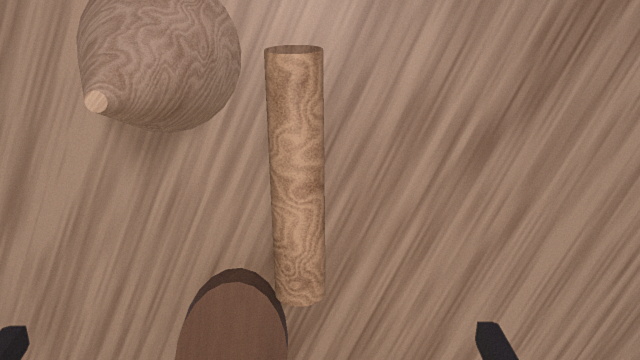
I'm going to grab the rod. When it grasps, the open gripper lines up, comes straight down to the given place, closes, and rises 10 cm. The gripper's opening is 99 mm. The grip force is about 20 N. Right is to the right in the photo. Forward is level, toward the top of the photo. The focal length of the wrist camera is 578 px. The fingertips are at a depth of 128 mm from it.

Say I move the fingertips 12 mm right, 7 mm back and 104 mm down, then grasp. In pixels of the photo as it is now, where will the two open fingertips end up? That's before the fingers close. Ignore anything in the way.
(177, 185) and (429, 185)

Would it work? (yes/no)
no

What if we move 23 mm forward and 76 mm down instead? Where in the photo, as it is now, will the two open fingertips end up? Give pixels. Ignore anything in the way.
(117, 131) and (418, 131)

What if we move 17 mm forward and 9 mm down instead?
(31, 245) and (472, 243)
